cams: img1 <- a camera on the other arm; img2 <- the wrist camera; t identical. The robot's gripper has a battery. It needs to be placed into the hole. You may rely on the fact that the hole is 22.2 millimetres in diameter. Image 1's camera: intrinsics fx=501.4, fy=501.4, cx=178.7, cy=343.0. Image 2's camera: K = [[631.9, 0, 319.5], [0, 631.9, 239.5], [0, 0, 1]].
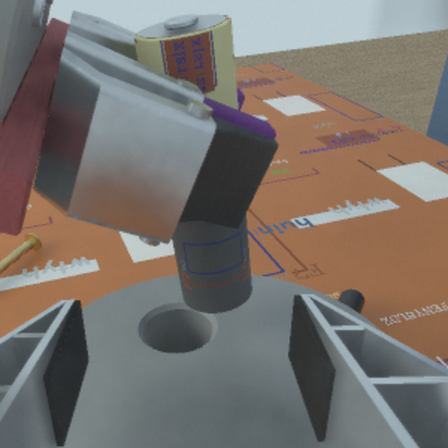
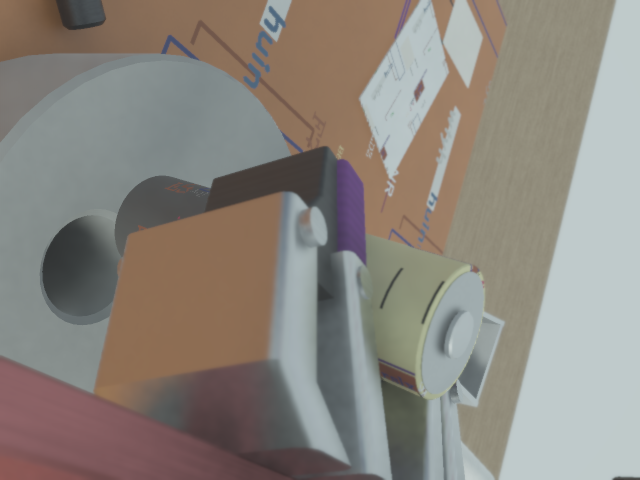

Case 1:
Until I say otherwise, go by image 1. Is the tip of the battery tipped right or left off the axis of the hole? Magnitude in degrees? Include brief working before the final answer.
Tip at (217, 292)
50 mm back along its center line: (194, 122)
If it were straight, that would be at (217, 120)
The difference has a component of 22.7 px left
At about 4.22 px/mm, that's 22.7 / 4.22 = 5.4 mm
Its back end leans asin(5.4 / 50) = 6° that way, so its tip points right
=> Right, 6°
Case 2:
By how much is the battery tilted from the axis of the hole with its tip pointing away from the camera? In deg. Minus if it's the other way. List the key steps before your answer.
Tip at (217, 292)
50 mm back along its center line: (194, 122)
If it were straight, that would be at (217, 120)
The difference has a component of 0.2 px toward the camera
At about 1.37 px/mm, that's 0.2 / 1.37 = 0.1 mm
Its back end leans asin(0.1 / 50) = 0° that way
=> 0
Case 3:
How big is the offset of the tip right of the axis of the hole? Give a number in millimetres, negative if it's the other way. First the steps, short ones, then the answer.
Tip at (217, 292), hole at (177, 326)
Gap along the axis ≈ 11.1 mm
Pushed straight in, it lands at (217, 321)
Its miss has a component of 39.6 px right
Scale that way ≈ 3.16 px/mm
Offset = 39.6 / 3.16 = 12.5 mm
=> +12.5
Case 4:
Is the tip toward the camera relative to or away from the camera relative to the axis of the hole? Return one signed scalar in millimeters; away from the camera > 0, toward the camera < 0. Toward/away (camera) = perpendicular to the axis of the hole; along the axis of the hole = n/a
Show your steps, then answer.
Image 1: tip at (217, 292), hole at (177, 326)
Image 2: tip at (156, 224), hole at (93, 267)
Let g be the gap along the axis, d the offset away from image 1's camera, and s the offset to the right in image 1
s ≈ 12.5 mm
In image 1 it looks 9.4 mm out along the axis: 0.78 g + 0.63 d - 0.03 s = 9.4
In image 2 it looks 9.2 mm out along the axis: 0.63 g - 0.72 d + 0.28 s = 9.2
Solving: g = 11.1 mm, d = 1.8 mm
=> +1.8
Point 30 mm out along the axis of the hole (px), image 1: (172, 242)
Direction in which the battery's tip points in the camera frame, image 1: [0.16, 0.74, 0.65]
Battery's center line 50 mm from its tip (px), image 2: (346, 293)
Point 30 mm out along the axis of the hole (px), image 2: (194, 296)
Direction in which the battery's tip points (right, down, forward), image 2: [-0.78, -0.25, 0.58]
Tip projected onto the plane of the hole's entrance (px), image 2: (121, 216)
